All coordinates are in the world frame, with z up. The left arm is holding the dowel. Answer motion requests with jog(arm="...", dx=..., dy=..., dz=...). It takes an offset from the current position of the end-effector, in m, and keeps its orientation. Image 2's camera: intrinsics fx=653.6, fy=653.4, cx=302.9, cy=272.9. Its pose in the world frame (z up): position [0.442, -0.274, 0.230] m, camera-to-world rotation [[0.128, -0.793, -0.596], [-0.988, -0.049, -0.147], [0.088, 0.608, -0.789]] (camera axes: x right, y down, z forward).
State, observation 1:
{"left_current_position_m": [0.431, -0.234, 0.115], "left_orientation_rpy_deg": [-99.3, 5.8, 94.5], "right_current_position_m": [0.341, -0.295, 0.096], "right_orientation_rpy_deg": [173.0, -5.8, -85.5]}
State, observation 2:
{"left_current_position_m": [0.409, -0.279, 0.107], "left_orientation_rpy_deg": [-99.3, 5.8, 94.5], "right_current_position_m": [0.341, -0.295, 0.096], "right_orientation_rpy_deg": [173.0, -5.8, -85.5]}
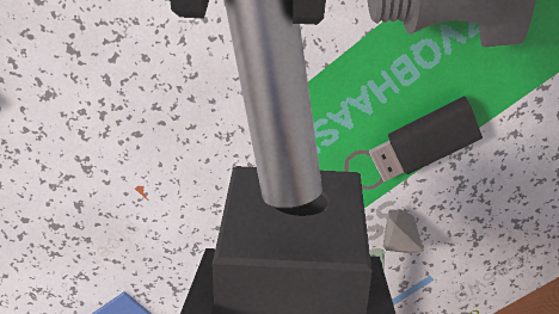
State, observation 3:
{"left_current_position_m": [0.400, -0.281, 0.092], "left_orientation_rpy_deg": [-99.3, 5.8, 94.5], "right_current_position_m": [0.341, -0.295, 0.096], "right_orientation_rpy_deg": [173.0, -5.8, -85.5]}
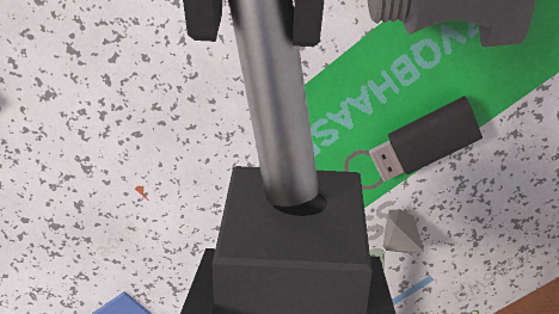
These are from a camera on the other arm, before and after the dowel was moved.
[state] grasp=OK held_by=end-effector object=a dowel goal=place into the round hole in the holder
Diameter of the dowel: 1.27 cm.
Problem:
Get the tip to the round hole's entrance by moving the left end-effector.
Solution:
jog(arm="left", dx=-0.001, dy=-0.002, dz=0.000)

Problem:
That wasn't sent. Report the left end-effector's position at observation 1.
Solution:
[0.431, -0.234, 0.115]

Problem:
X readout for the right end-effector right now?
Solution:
0.341
